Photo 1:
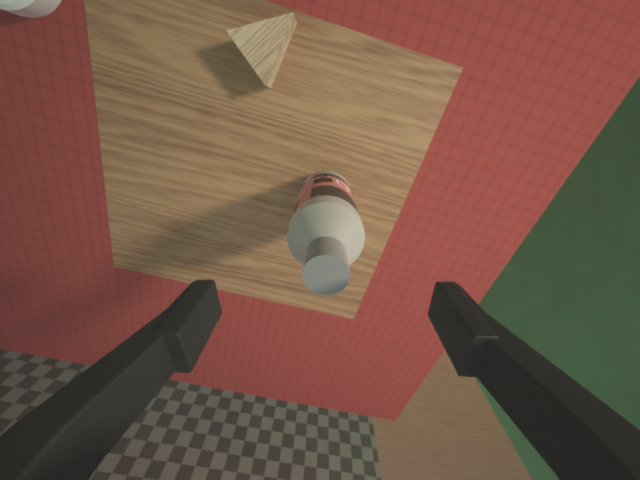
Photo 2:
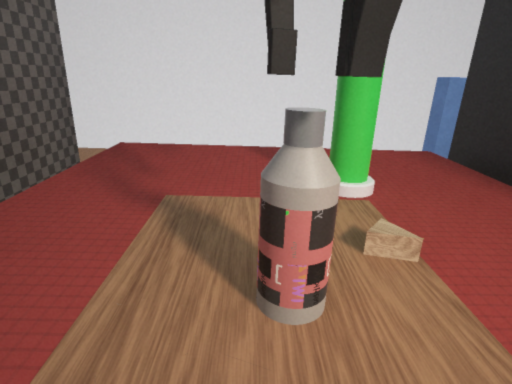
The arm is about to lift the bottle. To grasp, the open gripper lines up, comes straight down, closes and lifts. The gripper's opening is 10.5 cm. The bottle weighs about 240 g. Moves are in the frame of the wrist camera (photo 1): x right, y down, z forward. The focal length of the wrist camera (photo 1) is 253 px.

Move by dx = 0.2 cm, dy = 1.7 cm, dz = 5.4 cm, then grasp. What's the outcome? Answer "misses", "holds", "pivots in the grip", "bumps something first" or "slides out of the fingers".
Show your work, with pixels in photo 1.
Open fingertips: (252, 303) and (400, 305)
Their height above the table: 13.9 cm
Way in: clear.
Between the pads: nothing. They close 1.4 cm to the side of it.
Answer: misses

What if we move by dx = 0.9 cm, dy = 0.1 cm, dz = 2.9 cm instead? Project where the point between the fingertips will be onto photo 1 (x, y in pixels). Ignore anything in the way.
(338, 288)

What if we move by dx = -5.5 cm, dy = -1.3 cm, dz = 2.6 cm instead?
(231, 267)

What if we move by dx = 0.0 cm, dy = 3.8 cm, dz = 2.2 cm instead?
(323, 354)

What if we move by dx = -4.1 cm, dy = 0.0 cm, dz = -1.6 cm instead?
(230, 306)

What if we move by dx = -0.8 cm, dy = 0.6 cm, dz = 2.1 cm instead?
(309, 300)

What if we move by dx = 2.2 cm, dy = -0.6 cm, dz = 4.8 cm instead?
(355, 273)

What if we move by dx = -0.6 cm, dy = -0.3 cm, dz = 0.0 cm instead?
(313, 292)

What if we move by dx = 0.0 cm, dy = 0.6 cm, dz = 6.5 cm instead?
(322, 286)
